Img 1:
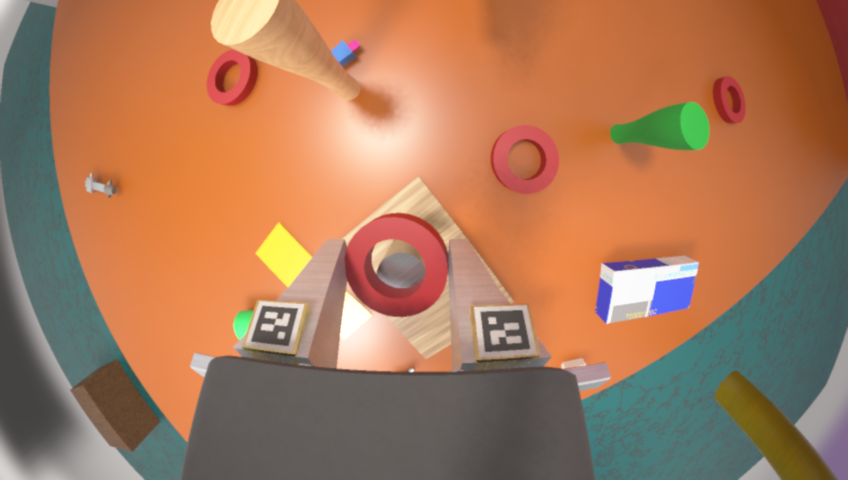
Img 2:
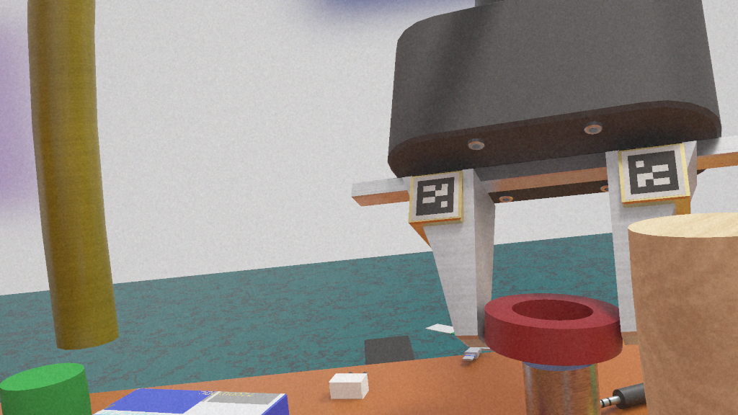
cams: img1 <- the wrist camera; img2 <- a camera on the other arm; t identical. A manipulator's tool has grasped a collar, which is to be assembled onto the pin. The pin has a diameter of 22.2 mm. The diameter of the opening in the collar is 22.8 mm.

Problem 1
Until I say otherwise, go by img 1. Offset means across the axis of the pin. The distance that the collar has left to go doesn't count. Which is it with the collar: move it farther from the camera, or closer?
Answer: Move it farther from the camera, 9.3 mm.

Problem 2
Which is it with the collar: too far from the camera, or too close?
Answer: Too close to the camera, 9.3 mm.
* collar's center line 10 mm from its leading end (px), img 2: [551, 309]
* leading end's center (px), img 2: [551, 343]

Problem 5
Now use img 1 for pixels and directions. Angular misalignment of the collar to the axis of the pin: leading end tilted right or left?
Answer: right

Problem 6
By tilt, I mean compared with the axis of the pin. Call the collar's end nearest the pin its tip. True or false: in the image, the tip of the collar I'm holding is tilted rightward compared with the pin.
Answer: True
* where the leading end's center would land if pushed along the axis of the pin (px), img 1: [401, 255]
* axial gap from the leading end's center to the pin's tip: 7.9 mm
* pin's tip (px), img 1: [401, 277]
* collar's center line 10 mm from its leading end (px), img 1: [394, 269]

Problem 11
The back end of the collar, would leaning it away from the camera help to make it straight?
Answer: No

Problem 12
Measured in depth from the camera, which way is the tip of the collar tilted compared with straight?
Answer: Toward the camera
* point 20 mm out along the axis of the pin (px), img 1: [395, 296]
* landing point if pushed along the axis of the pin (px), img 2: [553, 369]
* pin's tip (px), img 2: [559, 358]
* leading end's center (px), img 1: [399, 261]
